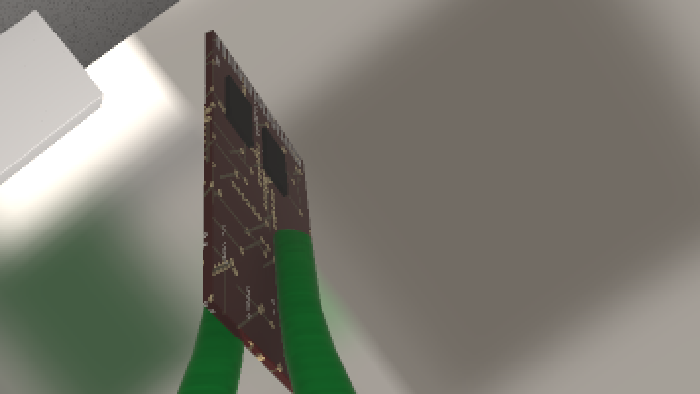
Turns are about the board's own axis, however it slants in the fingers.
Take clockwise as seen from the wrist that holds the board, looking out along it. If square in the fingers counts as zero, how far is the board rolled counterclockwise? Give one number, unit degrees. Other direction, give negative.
25
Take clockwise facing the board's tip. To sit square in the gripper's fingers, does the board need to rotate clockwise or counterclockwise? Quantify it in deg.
Counterclockwise, 25°
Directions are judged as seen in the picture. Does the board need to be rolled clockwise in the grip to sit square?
Yes
